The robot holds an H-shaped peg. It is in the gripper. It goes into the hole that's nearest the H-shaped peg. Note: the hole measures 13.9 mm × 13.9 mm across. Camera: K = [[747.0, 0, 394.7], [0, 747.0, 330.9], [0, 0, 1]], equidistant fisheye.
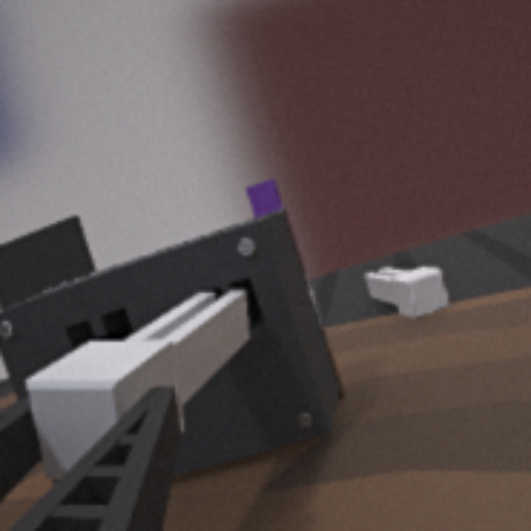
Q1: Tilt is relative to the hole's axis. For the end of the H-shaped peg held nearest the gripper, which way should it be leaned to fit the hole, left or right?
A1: right
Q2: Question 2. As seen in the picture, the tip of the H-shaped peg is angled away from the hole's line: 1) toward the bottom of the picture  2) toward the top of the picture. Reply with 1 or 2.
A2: 2
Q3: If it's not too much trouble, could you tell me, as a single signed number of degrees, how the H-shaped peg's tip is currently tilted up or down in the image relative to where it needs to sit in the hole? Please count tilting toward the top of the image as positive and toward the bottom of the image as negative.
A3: +2°
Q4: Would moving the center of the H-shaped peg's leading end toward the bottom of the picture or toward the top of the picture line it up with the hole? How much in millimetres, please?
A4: up, 0.3 mm
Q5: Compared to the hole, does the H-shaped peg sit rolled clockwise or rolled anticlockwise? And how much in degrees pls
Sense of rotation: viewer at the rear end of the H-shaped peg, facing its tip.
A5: clockwise, 14 degrees
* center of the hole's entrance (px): (233,310)
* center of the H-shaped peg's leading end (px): (225,315)
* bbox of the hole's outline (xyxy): [202, 279, 264, 340]
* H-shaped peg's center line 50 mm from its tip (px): (151,373)
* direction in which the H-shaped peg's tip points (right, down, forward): [0.08, -0.25, 0.97]
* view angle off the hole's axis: 16 degrees
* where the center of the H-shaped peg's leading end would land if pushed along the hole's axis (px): (229,311)
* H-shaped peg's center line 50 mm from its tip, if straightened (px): (172,366)
